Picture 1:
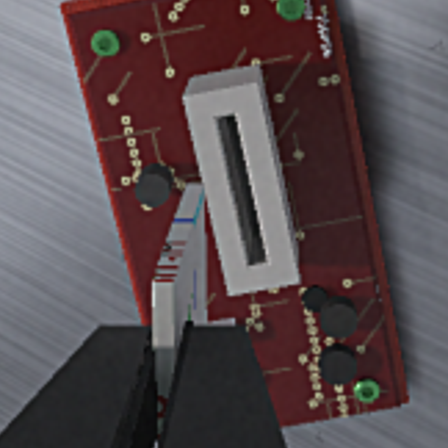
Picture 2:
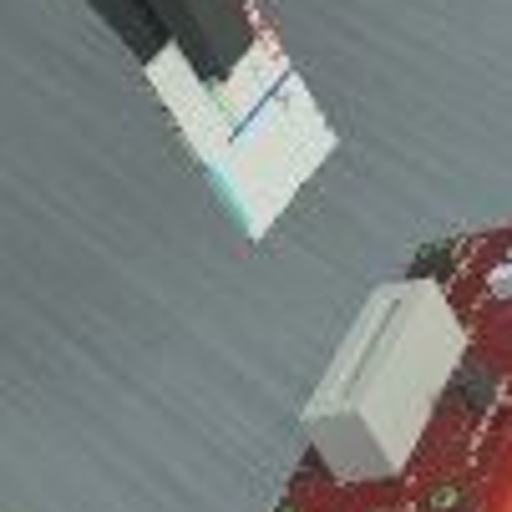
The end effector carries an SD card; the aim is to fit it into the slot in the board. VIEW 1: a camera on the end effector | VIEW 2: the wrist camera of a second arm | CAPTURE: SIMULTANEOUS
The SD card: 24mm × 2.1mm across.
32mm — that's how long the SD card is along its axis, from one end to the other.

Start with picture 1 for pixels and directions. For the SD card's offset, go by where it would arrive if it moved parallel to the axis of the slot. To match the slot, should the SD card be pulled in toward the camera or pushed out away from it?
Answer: Pulled in
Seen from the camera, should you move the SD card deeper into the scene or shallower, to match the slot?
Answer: Shallower
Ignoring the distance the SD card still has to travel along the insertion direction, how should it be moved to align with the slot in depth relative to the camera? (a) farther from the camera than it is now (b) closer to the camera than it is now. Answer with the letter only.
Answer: b
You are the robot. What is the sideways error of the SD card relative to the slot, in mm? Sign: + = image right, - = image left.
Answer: -4.3 mm
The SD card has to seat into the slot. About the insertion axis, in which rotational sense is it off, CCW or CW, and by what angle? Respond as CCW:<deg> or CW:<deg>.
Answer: CW:11.3
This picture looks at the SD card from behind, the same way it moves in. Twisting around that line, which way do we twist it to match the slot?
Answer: Counterclockwise.
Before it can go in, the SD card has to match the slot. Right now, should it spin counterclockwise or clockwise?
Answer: counterclockwise
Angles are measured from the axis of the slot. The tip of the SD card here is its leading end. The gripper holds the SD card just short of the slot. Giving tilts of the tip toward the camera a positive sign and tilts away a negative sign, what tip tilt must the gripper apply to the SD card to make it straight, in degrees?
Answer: +2.2°
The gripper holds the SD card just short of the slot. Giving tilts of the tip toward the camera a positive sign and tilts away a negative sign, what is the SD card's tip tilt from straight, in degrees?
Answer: -2.2°
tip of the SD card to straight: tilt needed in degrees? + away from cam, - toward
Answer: -2.2°
